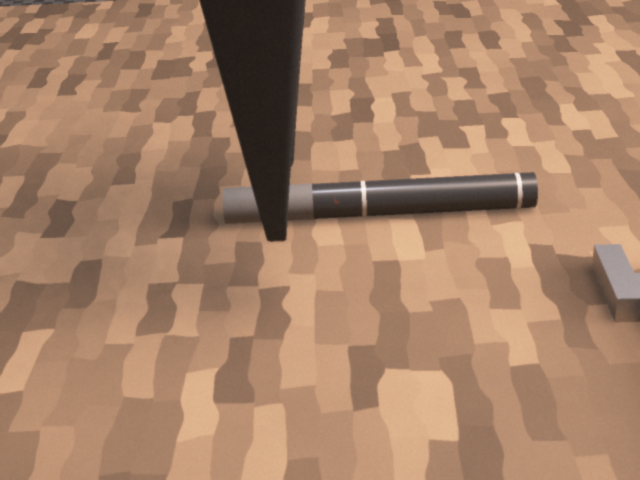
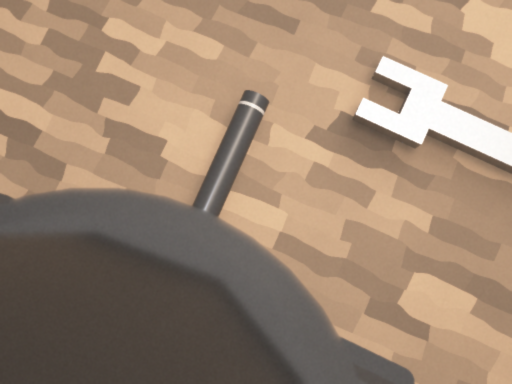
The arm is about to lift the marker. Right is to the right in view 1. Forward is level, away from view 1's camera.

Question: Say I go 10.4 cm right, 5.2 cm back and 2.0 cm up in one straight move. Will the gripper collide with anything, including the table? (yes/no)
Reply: no
